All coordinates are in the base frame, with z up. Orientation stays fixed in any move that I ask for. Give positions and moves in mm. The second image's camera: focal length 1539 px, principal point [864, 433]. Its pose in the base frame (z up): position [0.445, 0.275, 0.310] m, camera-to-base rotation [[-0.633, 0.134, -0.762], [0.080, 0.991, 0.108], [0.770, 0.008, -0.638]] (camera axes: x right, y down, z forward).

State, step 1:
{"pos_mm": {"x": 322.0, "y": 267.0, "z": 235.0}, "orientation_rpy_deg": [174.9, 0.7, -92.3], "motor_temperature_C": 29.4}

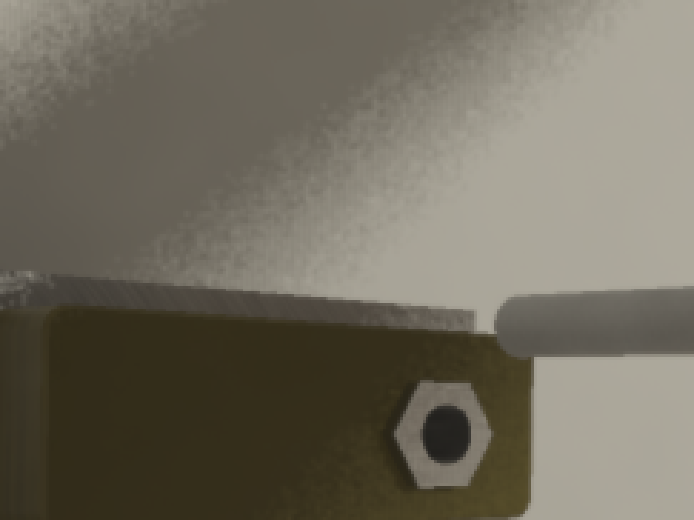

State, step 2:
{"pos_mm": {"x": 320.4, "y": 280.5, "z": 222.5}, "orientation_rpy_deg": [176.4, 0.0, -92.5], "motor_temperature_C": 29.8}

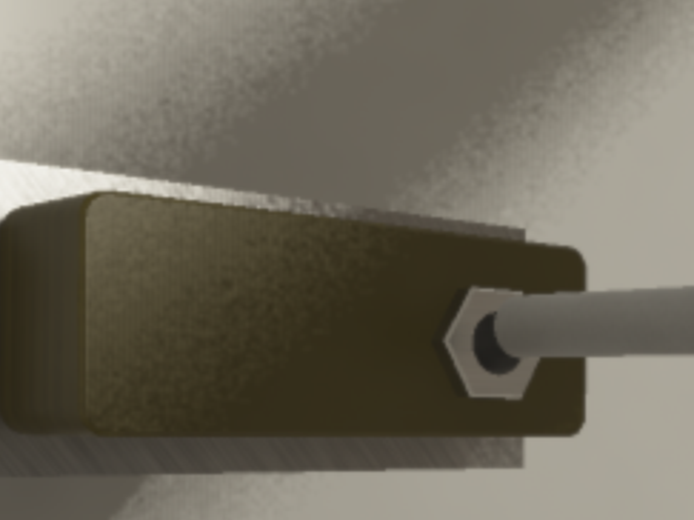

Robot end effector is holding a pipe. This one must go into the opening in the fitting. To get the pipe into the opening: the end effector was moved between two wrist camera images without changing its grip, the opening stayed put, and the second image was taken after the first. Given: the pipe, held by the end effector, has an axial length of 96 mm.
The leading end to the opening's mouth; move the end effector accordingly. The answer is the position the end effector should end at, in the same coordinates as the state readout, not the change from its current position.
{"x": 316.9, "y": 282.7, "z": 213.0}
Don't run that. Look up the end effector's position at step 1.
{"x": 322.0, "y": 267.0, "z": 235.0}
